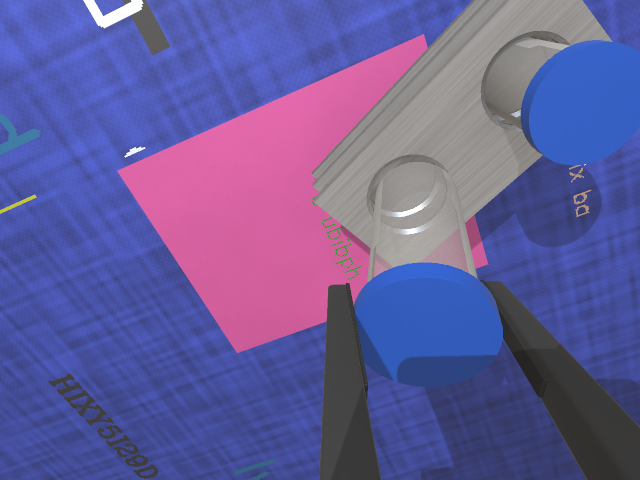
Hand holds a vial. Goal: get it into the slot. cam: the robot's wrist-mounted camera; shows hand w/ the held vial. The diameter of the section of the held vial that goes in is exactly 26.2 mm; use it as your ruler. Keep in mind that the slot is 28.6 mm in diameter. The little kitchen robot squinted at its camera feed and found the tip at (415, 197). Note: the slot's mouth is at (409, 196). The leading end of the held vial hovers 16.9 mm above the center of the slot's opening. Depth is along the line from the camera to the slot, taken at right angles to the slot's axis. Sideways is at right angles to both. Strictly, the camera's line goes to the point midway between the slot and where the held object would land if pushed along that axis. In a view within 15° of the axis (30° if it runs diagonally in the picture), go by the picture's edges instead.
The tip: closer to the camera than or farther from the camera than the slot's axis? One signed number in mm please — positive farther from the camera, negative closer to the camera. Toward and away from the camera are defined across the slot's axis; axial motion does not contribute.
-6.7
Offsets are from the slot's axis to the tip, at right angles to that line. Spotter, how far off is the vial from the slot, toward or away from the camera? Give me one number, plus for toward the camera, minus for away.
+6.7 mm
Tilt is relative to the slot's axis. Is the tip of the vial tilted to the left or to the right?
The tip is tilted to the right.
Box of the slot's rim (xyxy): [371, 158, 448, 230]
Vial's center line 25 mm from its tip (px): (418, 238)
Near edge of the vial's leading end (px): (399, 168)
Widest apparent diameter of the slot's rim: 80 px
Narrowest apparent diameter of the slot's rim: 69 px
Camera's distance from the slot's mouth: 17.4 cm
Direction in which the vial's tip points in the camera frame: [0.16, -0.54, 0.83]
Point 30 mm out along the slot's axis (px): (430, 233)
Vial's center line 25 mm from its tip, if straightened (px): (436, 232)
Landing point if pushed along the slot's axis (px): (405, 179)
